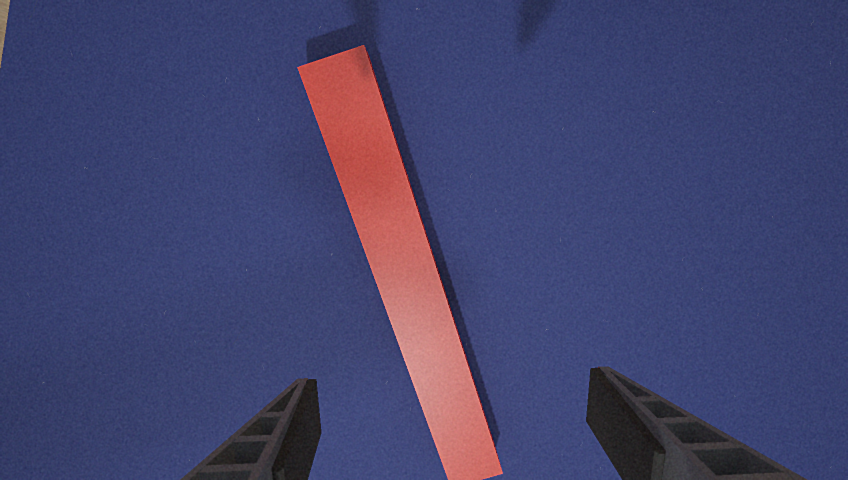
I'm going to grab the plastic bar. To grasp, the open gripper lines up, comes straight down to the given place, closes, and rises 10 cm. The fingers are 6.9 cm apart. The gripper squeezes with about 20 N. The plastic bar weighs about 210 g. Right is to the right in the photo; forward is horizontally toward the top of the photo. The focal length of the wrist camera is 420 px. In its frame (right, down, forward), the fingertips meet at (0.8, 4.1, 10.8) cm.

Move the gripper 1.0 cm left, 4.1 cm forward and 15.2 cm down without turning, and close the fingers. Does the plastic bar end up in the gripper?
No.

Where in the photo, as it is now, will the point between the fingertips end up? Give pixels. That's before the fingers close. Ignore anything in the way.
(410, 178)
